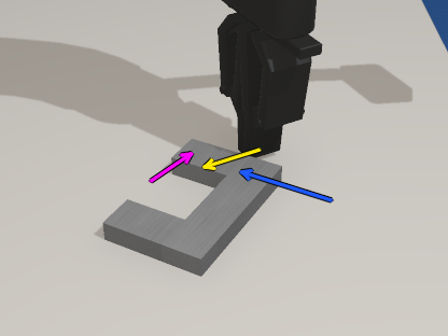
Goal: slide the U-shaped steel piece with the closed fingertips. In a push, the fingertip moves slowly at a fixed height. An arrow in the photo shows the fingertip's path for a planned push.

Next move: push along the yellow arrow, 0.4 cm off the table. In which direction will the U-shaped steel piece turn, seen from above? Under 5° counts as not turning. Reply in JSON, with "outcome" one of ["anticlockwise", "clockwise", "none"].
{"outcome": "anticlockwise"}

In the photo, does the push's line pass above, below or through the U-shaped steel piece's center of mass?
Above it

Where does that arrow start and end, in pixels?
From (259, 149) to (204, 166)
